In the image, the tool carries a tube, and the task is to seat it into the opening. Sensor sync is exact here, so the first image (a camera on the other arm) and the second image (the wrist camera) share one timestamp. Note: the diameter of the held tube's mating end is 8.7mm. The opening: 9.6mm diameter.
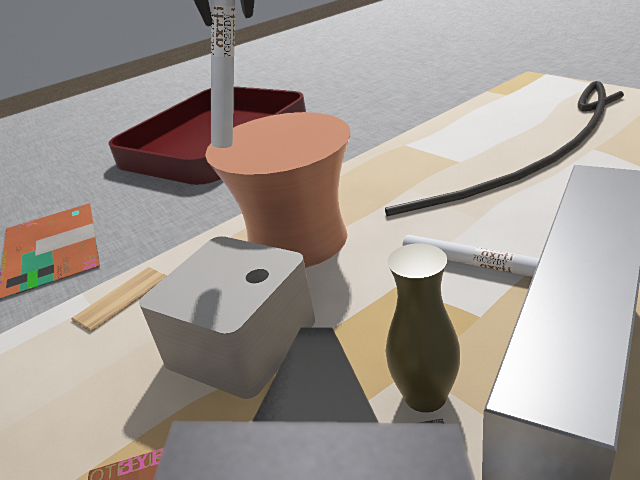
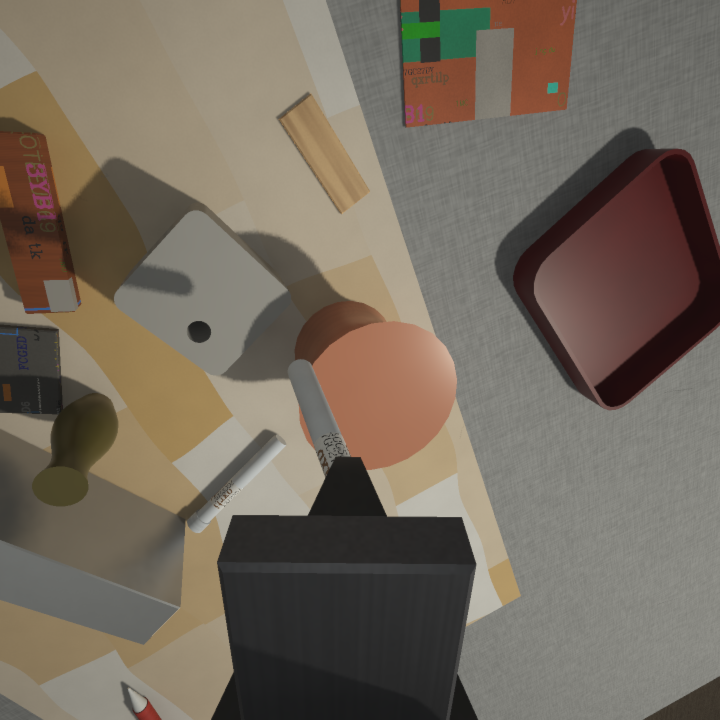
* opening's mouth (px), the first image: (257, 276)
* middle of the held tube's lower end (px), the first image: (221, 145)
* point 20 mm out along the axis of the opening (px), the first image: (246, 234)
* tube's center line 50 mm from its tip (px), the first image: (223, 14)
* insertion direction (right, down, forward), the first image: [0.14, 0.83, 0.54]
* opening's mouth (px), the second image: (199, 331)
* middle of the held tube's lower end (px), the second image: (299, 368)
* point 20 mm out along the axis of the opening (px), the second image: (198, 349)
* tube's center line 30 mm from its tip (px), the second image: (323, 429)
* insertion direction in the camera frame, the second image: [-0.28, -0.41, 0.87]
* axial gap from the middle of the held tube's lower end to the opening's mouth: 0.044 m
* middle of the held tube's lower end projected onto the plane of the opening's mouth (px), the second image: (281, 326)
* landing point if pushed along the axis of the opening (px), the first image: (244, 234)
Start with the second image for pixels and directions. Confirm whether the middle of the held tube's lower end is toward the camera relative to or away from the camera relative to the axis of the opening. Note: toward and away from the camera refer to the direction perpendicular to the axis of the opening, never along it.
away
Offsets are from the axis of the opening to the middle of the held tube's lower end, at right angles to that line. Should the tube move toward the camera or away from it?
toward
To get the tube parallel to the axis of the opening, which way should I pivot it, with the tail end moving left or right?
left
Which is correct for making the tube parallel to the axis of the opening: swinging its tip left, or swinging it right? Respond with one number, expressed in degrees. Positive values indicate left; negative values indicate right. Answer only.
-2
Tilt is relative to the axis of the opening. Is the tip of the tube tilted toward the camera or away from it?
toward
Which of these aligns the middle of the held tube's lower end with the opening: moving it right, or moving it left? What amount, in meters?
left, 0.033 m
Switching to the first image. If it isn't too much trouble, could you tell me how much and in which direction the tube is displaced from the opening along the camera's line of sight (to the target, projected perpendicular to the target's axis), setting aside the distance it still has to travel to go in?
34 mm away from the camera
